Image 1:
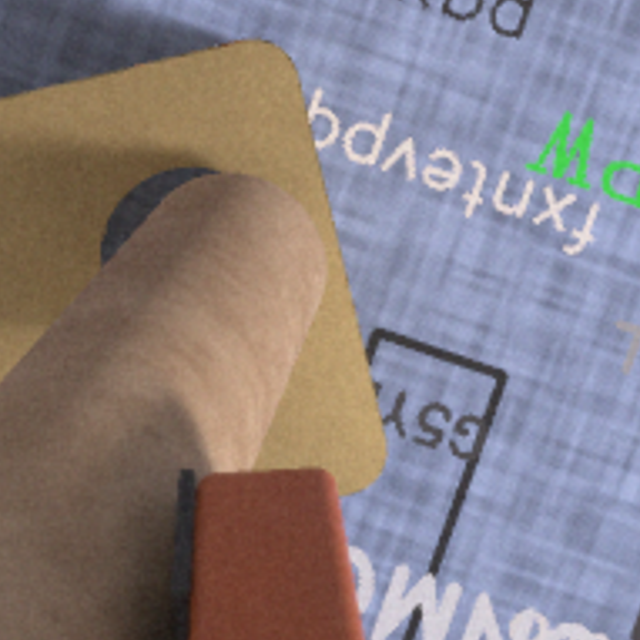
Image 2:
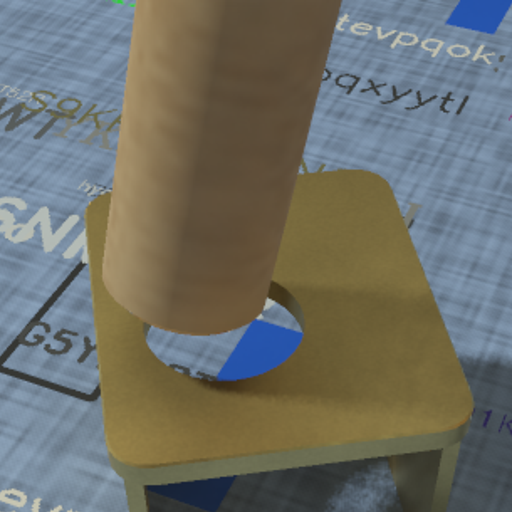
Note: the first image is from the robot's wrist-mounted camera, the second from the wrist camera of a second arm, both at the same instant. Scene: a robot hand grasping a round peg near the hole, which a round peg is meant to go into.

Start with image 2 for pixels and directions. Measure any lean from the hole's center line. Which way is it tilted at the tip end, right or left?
left
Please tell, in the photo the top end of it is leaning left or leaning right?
right
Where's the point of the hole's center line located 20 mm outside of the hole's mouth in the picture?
(220,229)
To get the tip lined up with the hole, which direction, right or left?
right
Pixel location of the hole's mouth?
(224,322)
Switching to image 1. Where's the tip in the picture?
(235,259)
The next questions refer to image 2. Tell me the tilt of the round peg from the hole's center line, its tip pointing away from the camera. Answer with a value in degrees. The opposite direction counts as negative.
-7
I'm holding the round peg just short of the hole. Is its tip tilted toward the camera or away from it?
Toward the camera.
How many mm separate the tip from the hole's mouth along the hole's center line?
7.2 mm
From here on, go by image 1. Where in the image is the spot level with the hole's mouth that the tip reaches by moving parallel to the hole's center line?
(235,251)
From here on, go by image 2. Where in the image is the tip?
(183,293)
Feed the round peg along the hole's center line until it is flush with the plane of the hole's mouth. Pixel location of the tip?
(186,324)
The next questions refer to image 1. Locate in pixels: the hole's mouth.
(192,258)
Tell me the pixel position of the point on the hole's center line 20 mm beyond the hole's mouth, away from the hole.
(188,283)
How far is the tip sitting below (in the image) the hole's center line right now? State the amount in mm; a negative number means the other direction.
-1.1
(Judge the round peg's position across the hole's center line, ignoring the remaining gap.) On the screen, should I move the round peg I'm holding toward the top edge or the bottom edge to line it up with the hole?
bottom
